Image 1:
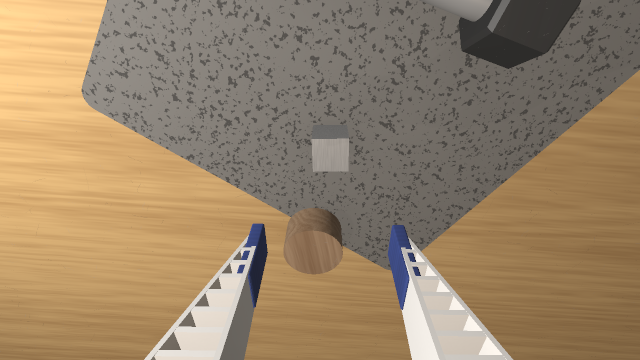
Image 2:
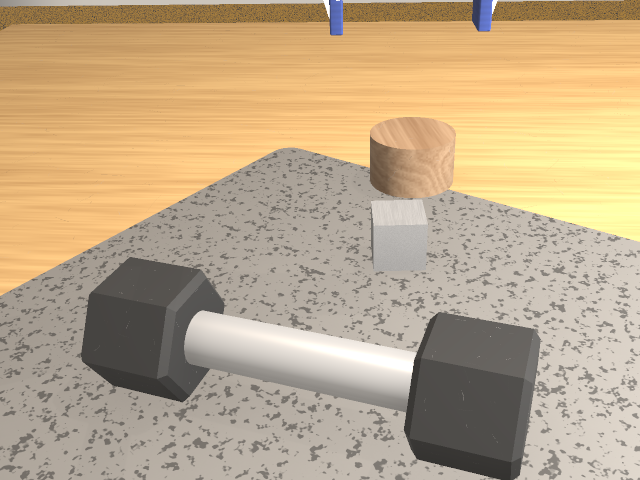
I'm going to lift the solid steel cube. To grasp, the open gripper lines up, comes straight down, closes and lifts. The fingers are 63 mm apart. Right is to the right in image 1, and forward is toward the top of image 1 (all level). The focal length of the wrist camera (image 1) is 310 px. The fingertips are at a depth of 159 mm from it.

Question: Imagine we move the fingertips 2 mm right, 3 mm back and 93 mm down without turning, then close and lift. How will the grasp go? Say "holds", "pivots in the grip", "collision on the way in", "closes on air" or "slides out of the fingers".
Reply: closes on air
